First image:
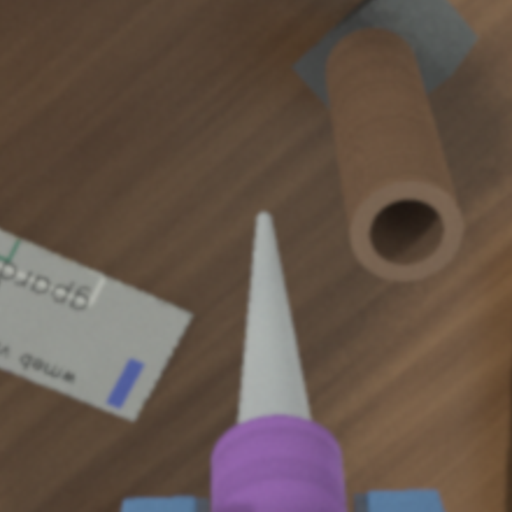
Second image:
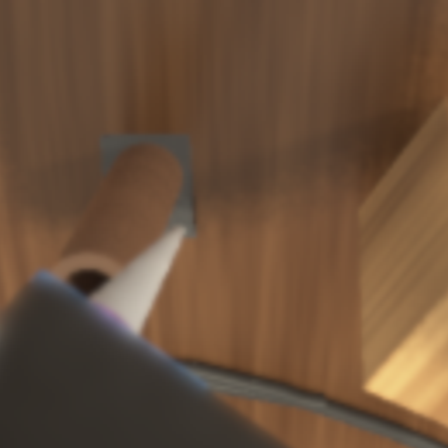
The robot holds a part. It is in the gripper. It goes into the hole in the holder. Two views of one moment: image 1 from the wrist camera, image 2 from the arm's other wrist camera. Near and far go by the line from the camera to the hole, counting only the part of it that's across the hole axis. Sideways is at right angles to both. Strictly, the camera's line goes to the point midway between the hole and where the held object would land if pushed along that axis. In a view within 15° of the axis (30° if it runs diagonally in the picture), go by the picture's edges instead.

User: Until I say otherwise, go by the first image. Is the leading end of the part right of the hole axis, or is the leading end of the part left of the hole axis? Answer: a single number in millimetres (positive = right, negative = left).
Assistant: -17.8
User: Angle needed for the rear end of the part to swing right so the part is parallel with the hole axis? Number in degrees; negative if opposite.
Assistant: +1
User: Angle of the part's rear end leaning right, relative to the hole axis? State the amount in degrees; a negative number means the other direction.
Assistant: -1
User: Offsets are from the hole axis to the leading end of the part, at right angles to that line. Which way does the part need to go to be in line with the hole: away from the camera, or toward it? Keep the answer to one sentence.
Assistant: It needs to go away from the camera.
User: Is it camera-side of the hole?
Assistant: Yes.
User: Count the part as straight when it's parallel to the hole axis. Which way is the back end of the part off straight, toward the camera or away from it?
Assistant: Away from the camera, by 8°.
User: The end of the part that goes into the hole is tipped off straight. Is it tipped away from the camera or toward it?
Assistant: toward
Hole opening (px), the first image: [406, 232]
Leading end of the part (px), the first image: [264, 218]
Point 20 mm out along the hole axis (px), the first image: [424, 312]
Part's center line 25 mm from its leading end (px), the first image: [270, 344]
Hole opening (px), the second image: [90, 296]
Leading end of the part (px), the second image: [179, 230]
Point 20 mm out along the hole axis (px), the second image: [61, 362]
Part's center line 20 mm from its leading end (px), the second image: [142, 279]
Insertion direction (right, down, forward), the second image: [-0.01, -0.57, 0.82]
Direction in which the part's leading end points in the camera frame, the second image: [0.09, -0.50, 0.86]
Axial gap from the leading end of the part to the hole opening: 1.9 mm
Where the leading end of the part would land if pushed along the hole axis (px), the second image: [180, 225]
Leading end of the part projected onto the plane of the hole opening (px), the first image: [263, 211]
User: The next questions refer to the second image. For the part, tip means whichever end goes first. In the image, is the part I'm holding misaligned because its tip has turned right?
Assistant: Yes
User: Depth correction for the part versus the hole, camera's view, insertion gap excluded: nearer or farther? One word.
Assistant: farther
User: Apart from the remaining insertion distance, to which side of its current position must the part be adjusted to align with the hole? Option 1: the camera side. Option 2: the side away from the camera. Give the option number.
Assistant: 2
